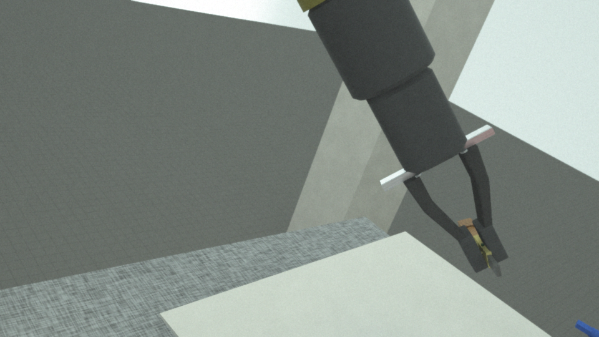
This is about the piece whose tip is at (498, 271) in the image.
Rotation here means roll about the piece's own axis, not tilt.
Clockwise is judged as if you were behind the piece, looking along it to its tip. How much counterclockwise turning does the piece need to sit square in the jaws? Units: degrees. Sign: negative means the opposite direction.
-14

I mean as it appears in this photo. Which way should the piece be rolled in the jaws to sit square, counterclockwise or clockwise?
counterclockwise

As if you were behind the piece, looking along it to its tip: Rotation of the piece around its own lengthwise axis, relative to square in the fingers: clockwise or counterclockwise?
counterclockwise

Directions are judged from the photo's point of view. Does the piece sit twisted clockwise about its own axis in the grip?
yes
